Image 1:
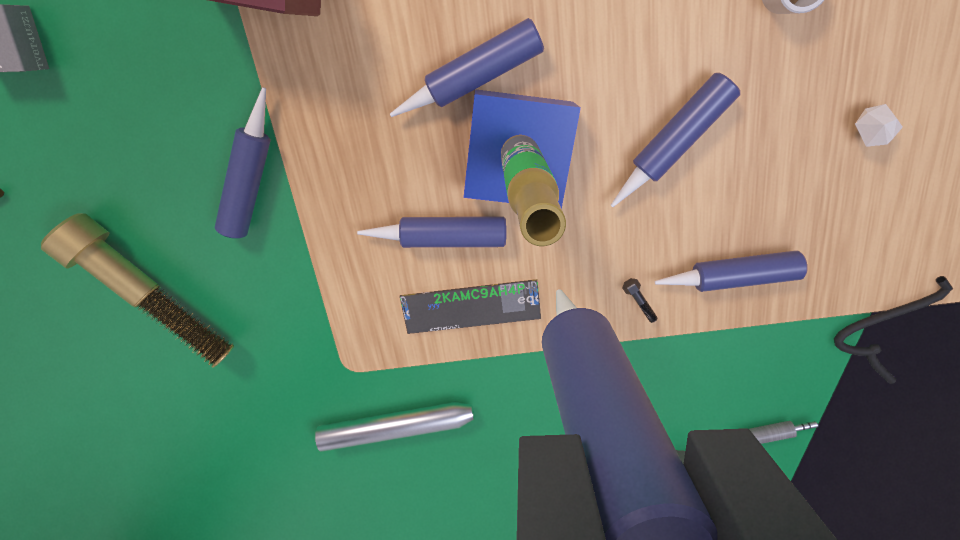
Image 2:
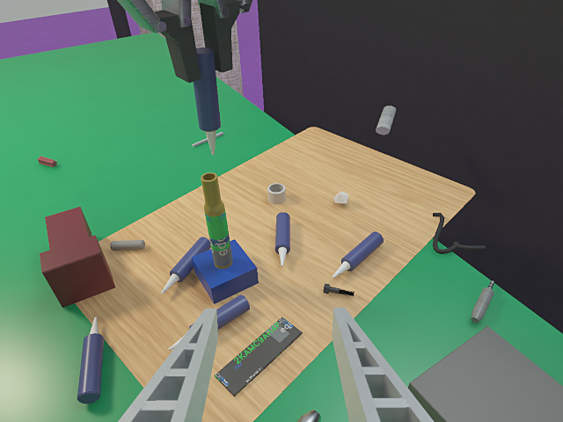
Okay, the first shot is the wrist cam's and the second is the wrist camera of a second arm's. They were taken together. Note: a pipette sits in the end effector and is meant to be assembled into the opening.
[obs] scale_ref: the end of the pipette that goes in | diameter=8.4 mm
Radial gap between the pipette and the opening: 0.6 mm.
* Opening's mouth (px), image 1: (543, 225)
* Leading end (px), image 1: (559, 292)
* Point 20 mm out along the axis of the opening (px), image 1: (552, 252)
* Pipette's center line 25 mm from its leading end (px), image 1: (580, 347)
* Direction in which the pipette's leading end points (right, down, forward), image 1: [-0.04, -0.41, 0.91]
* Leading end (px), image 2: (213, 154)
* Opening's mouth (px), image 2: (209, 176)
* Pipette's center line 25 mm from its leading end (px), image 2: (209, 122)
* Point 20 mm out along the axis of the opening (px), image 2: (205, 154)
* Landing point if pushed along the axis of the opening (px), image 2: (217, 181)
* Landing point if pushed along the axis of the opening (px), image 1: (548, 256)

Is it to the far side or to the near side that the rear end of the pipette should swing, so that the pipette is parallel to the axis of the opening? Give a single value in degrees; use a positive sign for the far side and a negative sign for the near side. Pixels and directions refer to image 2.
-1

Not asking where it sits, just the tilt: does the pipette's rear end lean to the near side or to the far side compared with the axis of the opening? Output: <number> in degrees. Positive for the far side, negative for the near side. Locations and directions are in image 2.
1

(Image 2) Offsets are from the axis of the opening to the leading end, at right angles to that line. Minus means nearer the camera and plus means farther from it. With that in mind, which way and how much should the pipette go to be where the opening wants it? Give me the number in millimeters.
+7.5 mm

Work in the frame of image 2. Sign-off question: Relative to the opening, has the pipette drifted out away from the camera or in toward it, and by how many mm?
In toward the camera, 7.5 mm

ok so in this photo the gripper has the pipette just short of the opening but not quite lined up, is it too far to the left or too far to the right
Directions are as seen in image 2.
too far to the right

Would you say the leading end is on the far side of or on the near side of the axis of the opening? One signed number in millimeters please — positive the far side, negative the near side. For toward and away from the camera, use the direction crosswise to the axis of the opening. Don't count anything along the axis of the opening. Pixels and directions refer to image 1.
9.4
